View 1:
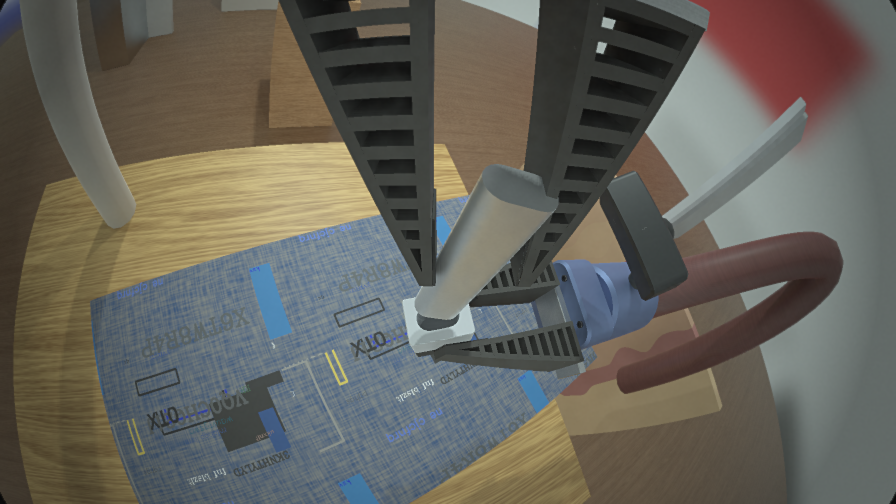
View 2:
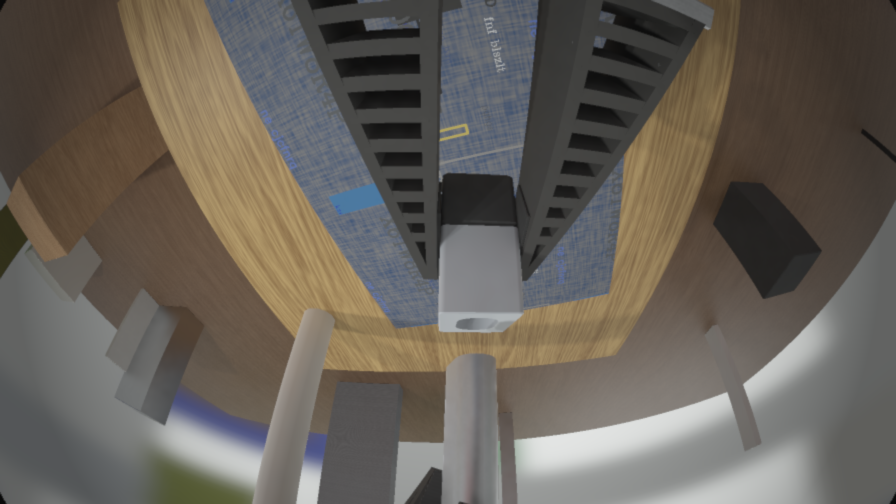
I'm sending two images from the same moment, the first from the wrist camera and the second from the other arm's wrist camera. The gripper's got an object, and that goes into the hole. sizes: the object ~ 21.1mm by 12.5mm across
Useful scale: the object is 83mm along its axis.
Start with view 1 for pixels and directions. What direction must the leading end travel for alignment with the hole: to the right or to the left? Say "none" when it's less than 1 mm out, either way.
none
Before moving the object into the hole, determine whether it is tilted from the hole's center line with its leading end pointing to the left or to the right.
left
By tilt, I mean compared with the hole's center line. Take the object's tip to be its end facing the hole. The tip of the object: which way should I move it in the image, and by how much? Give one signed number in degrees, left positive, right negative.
-15.2°
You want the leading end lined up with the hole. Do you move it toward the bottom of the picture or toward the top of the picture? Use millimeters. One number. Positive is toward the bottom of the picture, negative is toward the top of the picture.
+1.9
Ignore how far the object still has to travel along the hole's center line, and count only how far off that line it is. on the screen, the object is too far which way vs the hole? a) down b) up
b
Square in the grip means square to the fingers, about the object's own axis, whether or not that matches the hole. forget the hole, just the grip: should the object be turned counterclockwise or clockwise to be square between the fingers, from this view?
counterclockwise
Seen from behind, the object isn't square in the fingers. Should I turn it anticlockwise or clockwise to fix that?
anticlockwise
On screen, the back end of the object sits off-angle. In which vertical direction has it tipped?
Up
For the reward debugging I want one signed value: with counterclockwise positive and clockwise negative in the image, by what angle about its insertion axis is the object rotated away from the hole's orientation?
-15.3°
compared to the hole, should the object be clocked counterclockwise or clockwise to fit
counterclockwise
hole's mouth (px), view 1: (438, 316)
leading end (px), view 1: (436, 305)
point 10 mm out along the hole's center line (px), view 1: (437, 311)
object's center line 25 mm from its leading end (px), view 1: (452, 283)
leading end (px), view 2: (470, 364)
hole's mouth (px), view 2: (476, 324)
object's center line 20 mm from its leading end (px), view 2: (469, 427)
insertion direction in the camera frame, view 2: [0.02, -0.92, 0.40]
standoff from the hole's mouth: 13.1 mm
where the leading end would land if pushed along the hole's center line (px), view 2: (470, 324)
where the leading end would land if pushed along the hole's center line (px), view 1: (437, 312)
